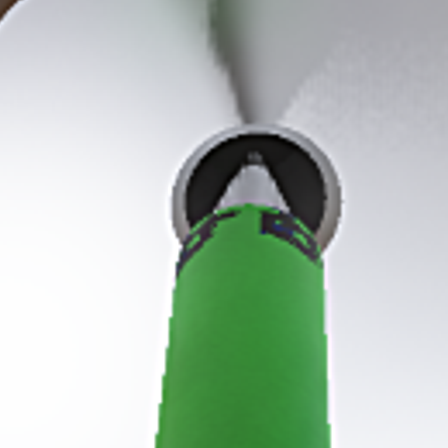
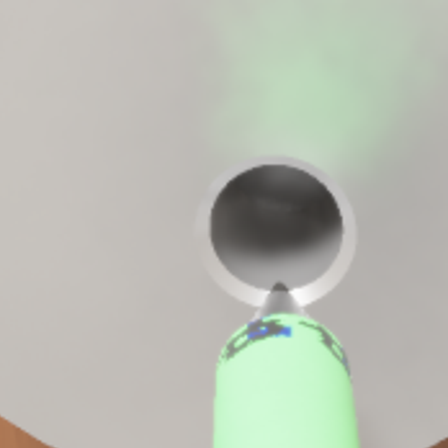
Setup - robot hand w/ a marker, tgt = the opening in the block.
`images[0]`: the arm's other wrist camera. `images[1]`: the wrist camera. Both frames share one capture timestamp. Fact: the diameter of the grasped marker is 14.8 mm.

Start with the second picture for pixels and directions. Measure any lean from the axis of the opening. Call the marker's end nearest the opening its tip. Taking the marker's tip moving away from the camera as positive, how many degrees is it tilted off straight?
2.3°
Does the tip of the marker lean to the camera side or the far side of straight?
It leans to the far side, by 2.3°.
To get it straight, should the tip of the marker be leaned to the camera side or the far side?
Lean it 2.3° to the camera side.
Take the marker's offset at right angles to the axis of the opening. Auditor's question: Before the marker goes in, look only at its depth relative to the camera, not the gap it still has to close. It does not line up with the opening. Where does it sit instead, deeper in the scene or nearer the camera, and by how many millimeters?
Deeper in the scene, 6.3 mm
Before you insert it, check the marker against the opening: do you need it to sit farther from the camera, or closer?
Closer
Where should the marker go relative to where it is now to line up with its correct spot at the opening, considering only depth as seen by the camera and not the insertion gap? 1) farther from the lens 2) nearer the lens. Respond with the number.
2
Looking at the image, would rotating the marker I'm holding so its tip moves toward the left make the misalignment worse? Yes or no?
Yes
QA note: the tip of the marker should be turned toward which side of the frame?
Right
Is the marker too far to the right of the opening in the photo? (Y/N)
Y
